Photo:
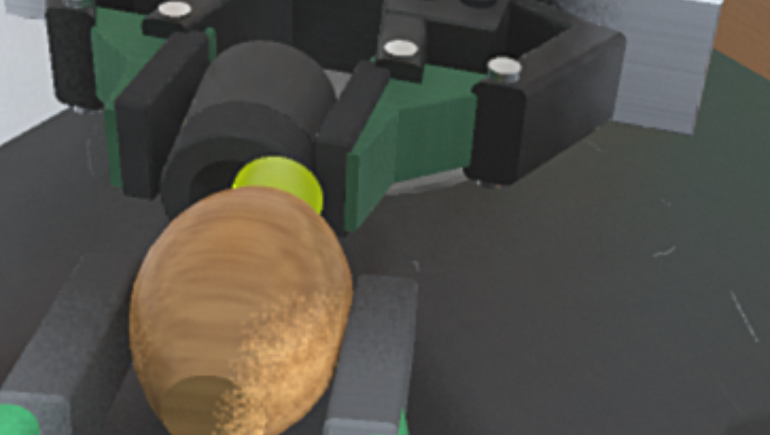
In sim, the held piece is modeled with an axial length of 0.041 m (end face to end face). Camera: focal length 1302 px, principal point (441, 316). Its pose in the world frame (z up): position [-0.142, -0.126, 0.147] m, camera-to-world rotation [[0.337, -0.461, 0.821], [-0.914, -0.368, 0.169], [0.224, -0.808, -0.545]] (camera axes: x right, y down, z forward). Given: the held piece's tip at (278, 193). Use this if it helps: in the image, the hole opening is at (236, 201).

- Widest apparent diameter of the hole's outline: 97 px
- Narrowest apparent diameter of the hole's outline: 78 px
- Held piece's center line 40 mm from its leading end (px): (216, 405)
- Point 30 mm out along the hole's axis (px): (187, 346)
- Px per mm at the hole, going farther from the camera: 6.2
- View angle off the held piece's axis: 33 deg
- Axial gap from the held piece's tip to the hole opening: 0.0072 m
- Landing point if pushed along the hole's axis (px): (287, 163)
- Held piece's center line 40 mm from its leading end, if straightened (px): (214, 411)
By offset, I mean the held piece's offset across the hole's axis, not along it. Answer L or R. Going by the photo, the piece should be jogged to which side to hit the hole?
L
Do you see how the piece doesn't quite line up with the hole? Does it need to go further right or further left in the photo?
It needs to go further left.
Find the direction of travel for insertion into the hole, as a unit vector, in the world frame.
[0.95, 0.30, 0.09]
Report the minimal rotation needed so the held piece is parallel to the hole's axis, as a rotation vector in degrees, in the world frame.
[0, -1, 0]
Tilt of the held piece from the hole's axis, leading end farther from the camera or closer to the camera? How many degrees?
Farther, 1 deg
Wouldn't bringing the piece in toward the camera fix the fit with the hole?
No
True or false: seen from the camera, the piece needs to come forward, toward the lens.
False
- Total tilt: 1 deg
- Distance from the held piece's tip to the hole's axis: 0.0095 m
